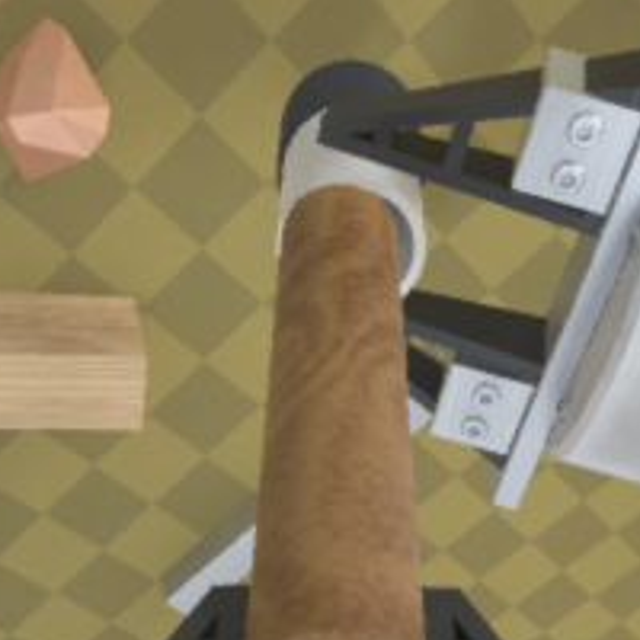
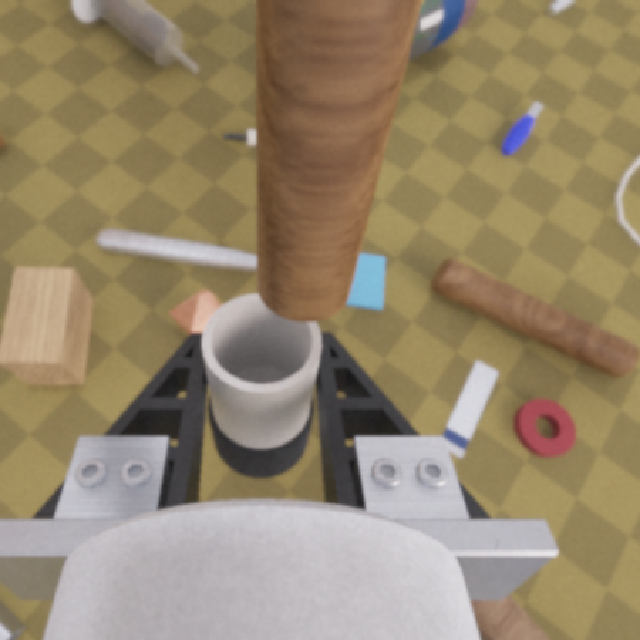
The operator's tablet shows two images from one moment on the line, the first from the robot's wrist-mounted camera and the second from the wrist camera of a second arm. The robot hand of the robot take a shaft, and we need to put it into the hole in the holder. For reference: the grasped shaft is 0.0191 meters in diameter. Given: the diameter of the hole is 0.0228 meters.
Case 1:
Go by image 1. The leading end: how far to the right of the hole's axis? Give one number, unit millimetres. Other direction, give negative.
-2.1
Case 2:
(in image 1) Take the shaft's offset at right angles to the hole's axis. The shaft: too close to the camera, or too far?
Too close
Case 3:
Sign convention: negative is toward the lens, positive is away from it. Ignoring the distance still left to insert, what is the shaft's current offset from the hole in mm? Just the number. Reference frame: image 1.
-9.1
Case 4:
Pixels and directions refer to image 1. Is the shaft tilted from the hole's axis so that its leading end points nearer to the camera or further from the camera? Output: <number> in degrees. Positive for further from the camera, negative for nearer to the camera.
0
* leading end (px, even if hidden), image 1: [339, 234]
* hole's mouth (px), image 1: [351, 250]
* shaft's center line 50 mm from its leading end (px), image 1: [337, 413]
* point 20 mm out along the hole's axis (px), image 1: [351, 308]
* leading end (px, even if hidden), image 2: [302, 291]
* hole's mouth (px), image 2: [261, 339]
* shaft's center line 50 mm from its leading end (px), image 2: [334, 20]
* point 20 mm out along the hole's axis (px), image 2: [262, 279]
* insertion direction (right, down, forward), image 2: [-0.01, 0.56, 0.83]
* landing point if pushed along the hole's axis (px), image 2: [298, 325]
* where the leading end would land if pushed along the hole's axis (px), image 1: [339, 201]
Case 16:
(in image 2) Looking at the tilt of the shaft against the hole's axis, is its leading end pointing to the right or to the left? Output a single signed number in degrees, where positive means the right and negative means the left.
0
